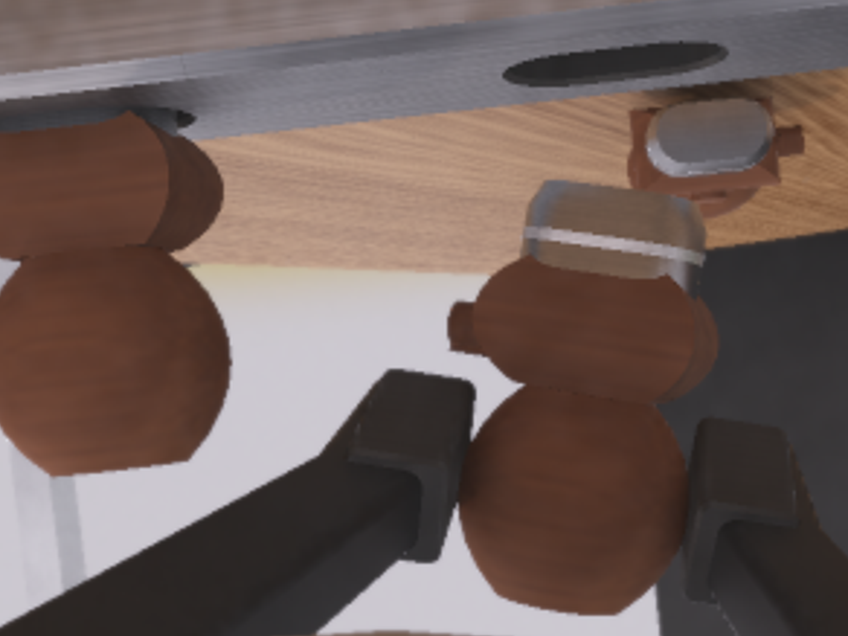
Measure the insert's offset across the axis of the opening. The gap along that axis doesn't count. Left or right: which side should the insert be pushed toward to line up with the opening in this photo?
right
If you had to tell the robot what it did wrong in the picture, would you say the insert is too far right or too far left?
I'd say it's too far left.
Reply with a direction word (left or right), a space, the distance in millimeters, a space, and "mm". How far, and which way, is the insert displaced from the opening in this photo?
left 0.9 mm
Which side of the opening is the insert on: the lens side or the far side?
the far side
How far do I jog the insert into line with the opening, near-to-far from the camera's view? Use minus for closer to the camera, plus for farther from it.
-2.9 mm
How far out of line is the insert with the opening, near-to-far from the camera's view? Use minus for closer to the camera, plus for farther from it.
+2.9 mm
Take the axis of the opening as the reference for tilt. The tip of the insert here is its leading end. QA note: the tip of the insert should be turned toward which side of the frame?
Left
